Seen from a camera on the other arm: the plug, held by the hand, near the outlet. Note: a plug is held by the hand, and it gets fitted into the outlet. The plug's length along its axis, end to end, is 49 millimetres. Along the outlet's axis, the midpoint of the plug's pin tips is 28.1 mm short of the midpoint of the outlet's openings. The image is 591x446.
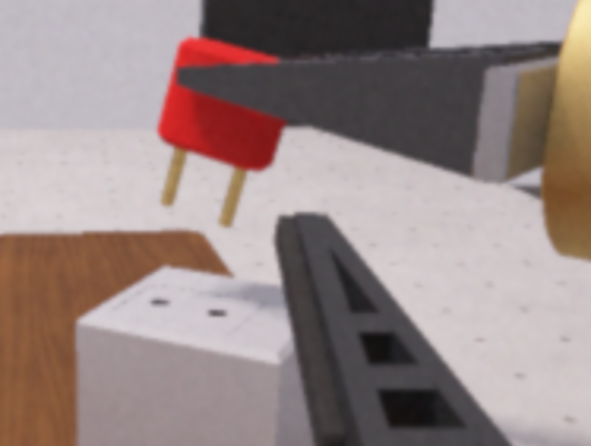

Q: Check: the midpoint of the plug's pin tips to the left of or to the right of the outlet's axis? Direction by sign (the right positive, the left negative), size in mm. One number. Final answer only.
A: 1.2
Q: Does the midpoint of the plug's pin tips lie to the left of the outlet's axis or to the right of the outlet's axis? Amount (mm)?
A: right, 1.2 mm
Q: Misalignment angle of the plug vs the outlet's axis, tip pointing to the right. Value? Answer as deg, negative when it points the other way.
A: -13
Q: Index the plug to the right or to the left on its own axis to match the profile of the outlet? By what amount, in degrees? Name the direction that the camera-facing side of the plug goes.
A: left, 3°
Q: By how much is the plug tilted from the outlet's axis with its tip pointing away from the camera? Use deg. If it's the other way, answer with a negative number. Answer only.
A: 0
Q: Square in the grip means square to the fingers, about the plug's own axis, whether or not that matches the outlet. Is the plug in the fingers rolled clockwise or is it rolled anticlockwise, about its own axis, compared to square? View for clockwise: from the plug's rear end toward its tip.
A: anticlockwise
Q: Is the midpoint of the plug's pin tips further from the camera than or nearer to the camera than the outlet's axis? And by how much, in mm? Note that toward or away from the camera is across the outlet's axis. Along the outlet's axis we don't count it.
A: Hard to tell from this view: somewhere between 6.0 mm nearer and 6.0 mm further. I'd look again from closer, or from another side.
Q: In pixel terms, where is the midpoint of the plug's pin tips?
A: (195, 215)
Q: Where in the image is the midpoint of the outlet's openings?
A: (188, 307)
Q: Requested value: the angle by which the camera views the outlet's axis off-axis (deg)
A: 70°
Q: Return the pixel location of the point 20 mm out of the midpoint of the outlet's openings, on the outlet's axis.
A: (190, 244)
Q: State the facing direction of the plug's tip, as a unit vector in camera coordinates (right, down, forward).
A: [-0.23, 0.92, 0.33]
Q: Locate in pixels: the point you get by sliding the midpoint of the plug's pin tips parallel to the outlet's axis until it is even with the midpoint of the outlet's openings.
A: (192, 304)
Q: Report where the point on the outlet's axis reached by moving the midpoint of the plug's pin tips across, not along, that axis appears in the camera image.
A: (191, 217)
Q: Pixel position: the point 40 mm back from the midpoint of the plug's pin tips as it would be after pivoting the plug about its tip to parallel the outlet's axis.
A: (199, 77)
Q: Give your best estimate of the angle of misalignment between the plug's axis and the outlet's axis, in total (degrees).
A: 13°
